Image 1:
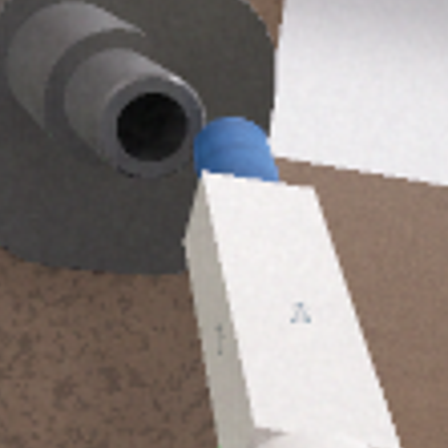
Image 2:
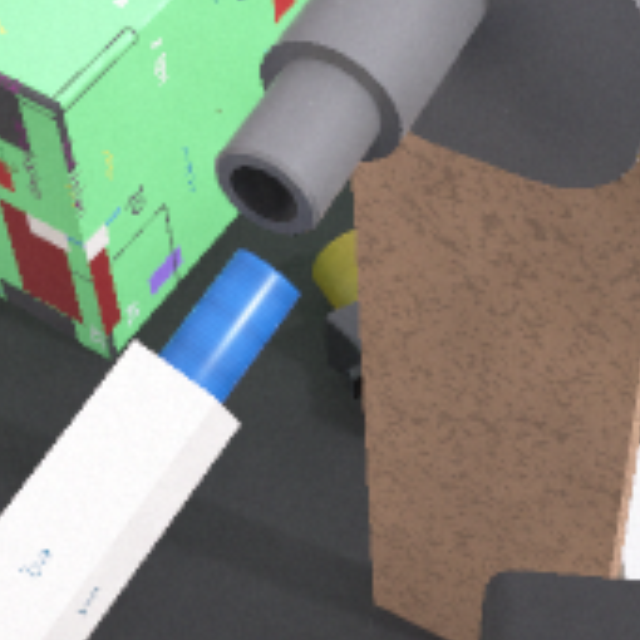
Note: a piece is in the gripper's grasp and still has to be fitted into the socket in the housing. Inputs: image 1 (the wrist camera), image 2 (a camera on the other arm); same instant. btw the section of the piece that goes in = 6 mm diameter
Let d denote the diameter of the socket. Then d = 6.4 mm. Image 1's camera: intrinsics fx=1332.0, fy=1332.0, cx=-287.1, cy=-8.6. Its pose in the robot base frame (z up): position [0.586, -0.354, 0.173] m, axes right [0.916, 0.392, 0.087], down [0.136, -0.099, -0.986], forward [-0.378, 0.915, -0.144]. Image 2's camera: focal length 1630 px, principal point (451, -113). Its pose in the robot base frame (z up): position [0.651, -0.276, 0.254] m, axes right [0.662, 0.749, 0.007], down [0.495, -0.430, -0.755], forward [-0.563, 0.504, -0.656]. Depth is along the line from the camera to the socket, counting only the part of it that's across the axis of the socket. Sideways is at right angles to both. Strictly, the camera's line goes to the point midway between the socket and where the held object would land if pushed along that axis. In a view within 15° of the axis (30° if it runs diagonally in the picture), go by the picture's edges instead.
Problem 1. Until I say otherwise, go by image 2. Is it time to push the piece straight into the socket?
Not yet. Tilt the piece's rear end 21° nearer to the camera, pivoting on its tip. Move the piece 3.9 mm to the left and 2.2 mm further from the camera. Then push it straight in.
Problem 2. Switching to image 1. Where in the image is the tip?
(230, 146)
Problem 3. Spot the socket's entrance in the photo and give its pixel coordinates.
(152, 127)
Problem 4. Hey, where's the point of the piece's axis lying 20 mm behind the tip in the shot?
(267, 295)
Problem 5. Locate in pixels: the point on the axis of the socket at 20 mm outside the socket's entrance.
(237, 193)
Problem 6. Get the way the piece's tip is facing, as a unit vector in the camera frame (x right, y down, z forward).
[0.21, -0.43, 0.88]
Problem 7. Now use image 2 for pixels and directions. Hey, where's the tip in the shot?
(269, 272)
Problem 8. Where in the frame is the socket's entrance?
(263, 194)
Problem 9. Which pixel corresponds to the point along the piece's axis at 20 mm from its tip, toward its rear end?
(103, 496)
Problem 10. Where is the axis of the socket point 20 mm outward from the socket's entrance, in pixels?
(123, 389)
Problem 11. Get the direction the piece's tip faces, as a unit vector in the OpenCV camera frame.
[0.57, -0.73, 0.37]
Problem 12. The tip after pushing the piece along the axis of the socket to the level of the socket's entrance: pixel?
(311, 211)
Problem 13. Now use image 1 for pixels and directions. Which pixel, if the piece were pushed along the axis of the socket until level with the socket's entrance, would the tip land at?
(202, 127)
